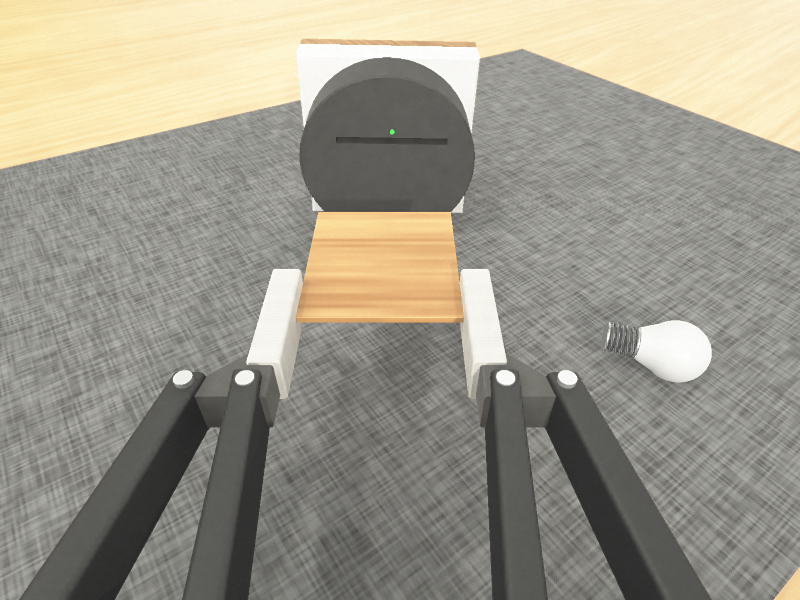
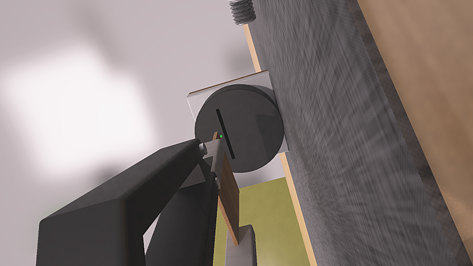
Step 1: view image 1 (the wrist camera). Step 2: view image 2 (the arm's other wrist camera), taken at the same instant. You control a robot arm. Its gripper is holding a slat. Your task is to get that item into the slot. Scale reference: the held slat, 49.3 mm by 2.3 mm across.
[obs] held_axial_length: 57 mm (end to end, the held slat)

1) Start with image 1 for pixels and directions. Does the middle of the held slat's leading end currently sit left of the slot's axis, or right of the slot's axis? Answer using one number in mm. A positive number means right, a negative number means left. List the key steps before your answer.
Leading end at (384, 214), slot at (392, 140)
Gap along the axis ≈ 54.7 mm
Pushed straight in, it lands at (386, 148)
Its miss has a component of 5.3 px left
Scale that way ≈ 2.23 px/mm
Offset = 5.3 / 2.23 = 2.4 mm
Answer: -2.4

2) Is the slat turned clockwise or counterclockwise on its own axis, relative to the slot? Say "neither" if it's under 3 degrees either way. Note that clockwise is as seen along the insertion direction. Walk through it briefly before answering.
Across its leading end, its midline runs from (318, 214) to (450, 214)
Matched to the slot, that would run from (318, 213) to (450, 215)
So it's rolled about 1° counterclockwise
Answer: neither

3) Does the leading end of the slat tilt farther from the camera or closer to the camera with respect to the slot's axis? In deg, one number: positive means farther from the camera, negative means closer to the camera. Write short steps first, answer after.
Leading end at (384, 214)
50 mm back along its center line: (380, 304)
If it were straight, that would be at (381, 304)
The difference has a component of 0.1 px farther from the camera
At about 2.43 px/mm, that's 0.1 / 2.43 = 0.0 mm
Its tail end leans asin(0.0 / 50) = 0° that way
Answer: 0

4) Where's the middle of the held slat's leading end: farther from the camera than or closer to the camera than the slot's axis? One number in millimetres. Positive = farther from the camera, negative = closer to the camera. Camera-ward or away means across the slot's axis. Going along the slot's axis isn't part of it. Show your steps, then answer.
Image 1: leading end at (384, 214), slot at (392, 140)
Image 2: leading end at (227, 162), slot at (225, 134)
Let g be the gap along the axis, d the offset away from image 1's camera, and s the offset to the right in image 1
s ≈ -2.4 mm
In image 1 it looks 26.5 mm out along the axis: 0.43 g + 0.91 d + 0.01 s = 26.5
In image 2 it looks 19.5 mm out along the axis: 0.35 g - 0.4 d - 0.85 s = 19.5
Solving: g = 54.0 mm, d = 3.6 mm
Answer: 3.6
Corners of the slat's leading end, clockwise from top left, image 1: (318, 211), (450, 211), (450, 217), (319, 217)
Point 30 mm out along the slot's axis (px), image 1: (391, 173)
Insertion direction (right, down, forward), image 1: [-0.01, -0.66, 0.75]
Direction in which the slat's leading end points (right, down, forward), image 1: [0.00, -0.66, 0.75]
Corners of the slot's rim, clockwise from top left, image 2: (215, 109), (218, 108), (235, 158), (232, 159)
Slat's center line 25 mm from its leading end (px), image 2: (225, 180)
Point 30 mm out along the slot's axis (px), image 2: (223, 147)
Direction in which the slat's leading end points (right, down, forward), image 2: [0.01, -0.34, 0.94]
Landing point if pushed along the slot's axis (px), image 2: (230, 136)

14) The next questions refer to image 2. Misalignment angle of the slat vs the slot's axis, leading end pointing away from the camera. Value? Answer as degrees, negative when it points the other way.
0
